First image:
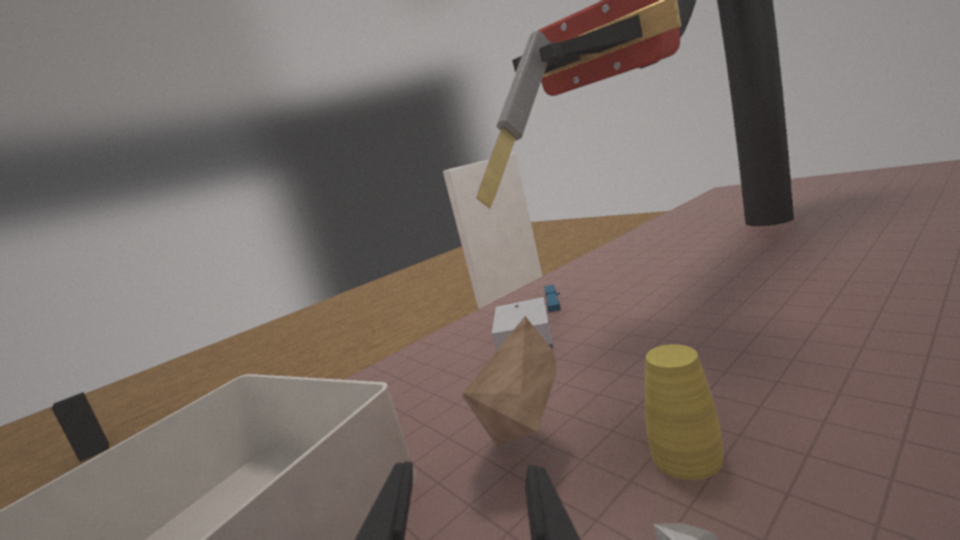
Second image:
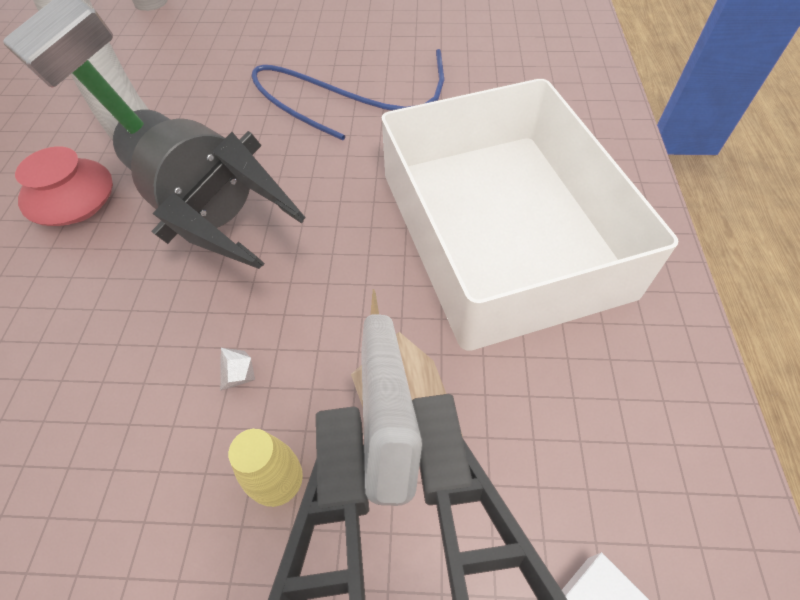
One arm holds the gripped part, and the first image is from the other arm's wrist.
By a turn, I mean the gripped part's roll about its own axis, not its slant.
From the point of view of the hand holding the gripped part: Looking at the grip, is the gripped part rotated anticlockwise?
No
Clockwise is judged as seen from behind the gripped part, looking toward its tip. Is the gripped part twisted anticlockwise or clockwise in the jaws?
Clockwise
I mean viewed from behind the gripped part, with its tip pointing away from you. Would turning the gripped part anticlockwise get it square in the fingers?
Yes
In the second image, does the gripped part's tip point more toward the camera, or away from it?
Away
